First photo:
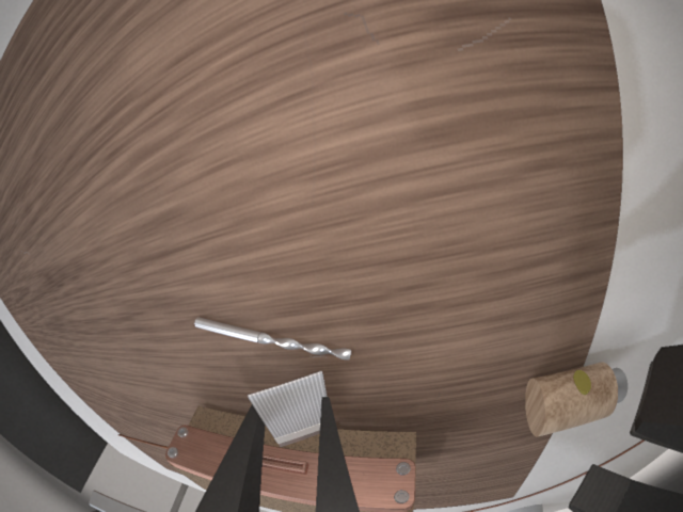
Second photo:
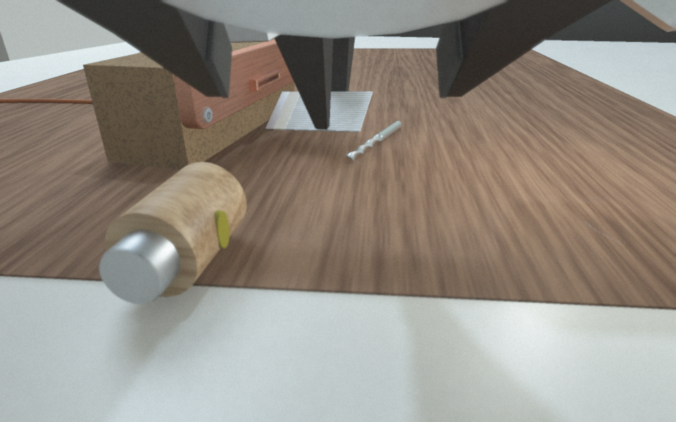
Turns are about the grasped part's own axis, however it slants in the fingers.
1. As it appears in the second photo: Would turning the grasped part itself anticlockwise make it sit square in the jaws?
No
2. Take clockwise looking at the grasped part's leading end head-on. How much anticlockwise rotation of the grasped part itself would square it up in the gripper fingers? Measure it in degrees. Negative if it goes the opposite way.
+22
